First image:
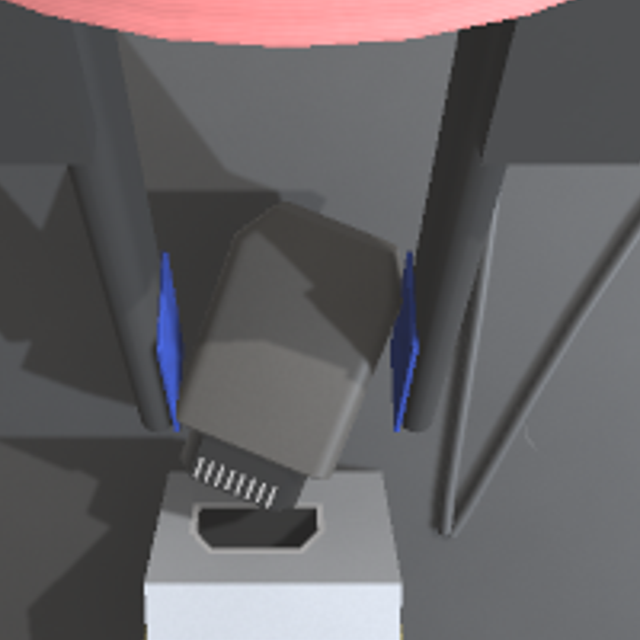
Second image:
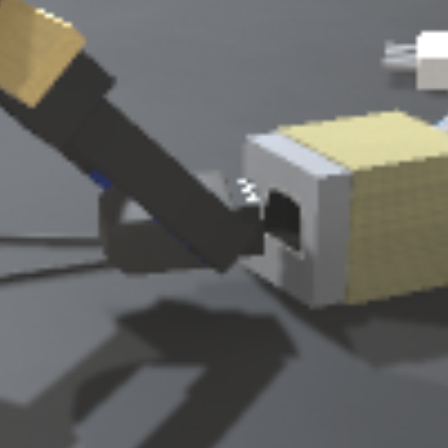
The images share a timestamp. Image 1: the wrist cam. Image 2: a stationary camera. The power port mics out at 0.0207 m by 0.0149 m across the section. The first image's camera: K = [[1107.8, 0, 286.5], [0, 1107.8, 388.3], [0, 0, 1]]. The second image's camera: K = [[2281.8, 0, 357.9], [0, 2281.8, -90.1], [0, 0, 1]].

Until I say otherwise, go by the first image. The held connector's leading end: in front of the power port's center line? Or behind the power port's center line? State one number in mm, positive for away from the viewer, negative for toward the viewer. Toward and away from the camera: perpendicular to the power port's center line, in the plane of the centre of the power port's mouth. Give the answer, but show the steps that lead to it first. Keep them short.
The first image: tip at (238, 480), power port at (257, 527)
The second image: tip at (257, 214), power port at (283, 218)
Let g be the gap along the axis, d the offset away from the first image's camera, and s the offset to the right in the first image
s ≈ -2.9 mm
In the first image it looks 7.8 mm out along the axis: 0.88 g + 0.48 d = 7.8
In the second image it looks -2.5 mm across the axis (down is positive): 0.93 d - 0.36 s = -2.5
Solving: g = 10.9 mm, d = -3.8 mm
Answer: -3.8

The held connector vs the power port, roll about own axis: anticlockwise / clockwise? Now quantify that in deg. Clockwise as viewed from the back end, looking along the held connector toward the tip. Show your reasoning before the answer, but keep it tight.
Across its tip, its midline runs from (181, 456) to (296, 504)
Matched to the power port, that would run from (179, 459) to (297, 500)
So it's rolled about 10° clockwise
Answer: 10 degrees clockwise

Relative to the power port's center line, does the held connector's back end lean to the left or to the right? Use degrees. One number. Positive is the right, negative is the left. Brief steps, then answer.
Tip at (238, 480)
30 mm back along its center line: (303, 313)
If it were straight, that would be at (235, 305)
The difference has a component of 68.4 px to the right
At about 6.43 px/mm, that's 68.4 / 6.43 = 10.6 mm
Its back end leans asin(10.6 / 30) = 21° that way, so its tip points to the left
Answer: 21

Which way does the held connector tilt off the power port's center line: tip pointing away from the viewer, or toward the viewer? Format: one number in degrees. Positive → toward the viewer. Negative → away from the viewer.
4

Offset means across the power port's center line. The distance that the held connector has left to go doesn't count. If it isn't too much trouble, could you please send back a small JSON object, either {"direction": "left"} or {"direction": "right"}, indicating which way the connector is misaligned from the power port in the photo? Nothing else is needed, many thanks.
{"direction": "left"}

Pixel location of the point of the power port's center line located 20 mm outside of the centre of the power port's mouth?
(255, 420)

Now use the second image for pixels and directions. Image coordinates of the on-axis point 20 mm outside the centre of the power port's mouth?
(224, 228)

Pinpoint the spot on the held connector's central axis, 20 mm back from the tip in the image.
(188, 221)

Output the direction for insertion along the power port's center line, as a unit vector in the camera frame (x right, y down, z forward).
[0.83, -0.07, 0.55]

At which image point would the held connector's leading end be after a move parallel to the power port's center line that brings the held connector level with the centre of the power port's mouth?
(289, 208)

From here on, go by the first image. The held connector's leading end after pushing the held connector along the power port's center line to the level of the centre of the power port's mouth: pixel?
(239, 538)
